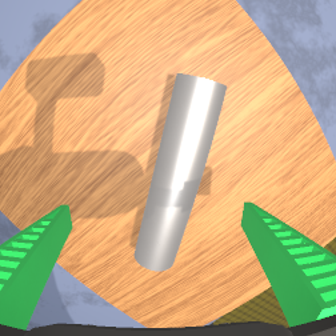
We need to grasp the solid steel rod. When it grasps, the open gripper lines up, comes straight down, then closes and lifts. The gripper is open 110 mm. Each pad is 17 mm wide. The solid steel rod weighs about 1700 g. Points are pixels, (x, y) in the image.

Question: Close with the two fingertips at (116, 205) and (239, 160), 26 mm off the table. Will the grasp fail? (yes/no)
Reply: yes
